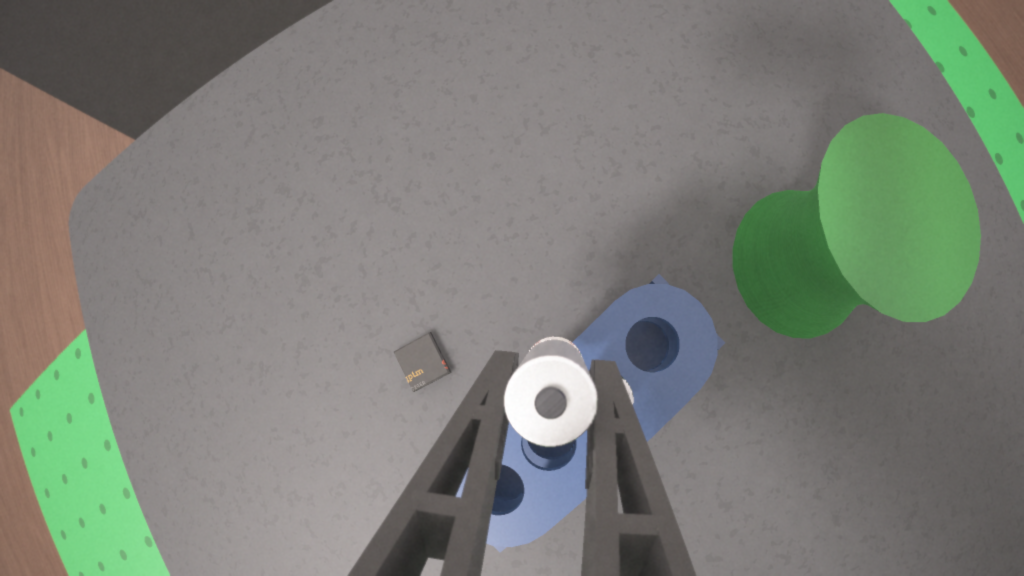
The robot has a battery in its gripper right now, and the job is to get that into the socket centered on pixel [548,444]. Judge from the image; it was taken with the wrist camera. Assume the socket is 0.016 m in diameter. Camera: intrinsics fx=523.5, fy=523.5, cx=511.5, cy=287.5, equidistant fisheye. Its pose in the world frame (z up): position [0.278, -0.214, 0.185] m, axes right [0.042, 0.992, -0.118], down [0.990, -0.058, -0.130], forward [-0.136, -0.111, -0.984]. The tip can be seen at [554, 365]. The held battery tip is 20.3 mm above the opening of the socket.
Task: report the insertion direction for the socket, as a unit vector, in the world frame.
[0.00, 0.00, -1.00]

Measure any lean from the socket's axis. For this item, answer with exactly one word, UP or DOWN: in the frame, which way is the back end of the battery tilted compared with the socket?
DOWN

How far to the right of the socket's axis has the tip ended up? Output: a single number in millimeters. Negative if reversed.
2.3

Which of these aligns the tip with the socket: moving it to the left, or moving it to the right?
left

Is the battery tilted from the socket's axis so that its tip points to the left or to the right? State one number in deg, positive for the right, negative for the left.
-1

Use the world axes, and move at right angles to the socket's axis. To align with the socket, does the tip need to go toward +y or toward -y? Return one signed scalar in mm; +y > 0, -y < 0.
-3.3

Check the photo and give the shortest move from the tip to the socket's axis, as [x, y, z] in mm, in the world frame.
[23.0, -3.3, 0.0]

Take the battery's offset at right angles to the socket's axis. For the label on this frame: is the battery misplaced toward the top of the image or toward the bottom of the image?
Top

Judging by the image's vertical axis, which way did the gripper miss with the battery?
Up

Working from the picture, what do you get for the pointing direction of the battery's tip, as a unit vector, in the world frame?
[-0.10, -0.02, -0.99]

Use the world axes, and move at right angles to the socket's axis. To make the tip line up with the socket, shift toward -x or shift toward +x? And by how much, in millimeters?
+x, 23.0 mm
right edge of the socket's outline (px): [576, 444]
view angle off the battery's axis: 7°
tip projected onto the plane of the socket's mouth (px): [556, 364]
